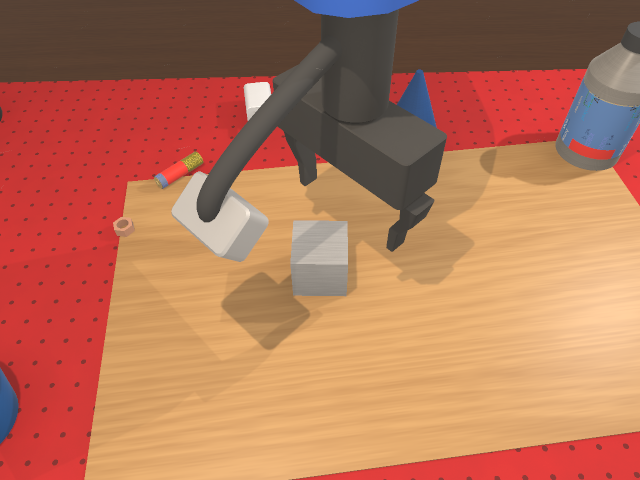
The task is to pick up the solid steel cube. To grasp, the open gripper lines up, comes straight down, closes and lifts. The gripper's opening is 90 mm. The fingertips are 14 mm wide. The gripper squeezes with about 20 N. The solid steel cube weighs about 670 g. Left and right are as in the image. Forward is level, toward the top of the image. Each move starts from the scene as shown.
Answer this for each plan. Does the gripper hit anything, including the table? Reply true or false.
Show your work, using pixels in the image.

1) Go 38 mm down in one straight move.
Path of the gripper's tip: [349, 210] to [348, 241]
Height above the table: 55 mm to 17 mm
Nothing is in the way.
Answer: false

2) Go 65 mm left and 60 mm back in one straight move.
Path of the gripper's tip: [349, 210] to [263, 272]
Height above the table: 55 mm to 55 mm
Nothing is in the way.
Answer: false

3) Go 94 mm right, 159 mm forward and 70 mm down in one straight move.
Path of the gripper's tip: [349, 210] to [427, 145]
Height above the table: 55 mm to -15 mm
After 133 mm, the body of the gripper hits the cone at [411, 90].
Answer: true

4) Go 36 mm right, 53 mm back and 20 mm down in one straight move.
Path of the gripper's tip: [349, 210] to [398, 279]
Height above the table: 55 mm to 35 mm
After 37 mm, a finger hits the solid steel cube at [328, 221].
Answer: true

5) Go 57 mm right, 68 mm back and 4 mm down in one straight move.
Path of the gripper's tip: [349, 210] to [431, 283]
Height above the table: 55 mm to 51 mm
Nothing is in the way.
Answer: false
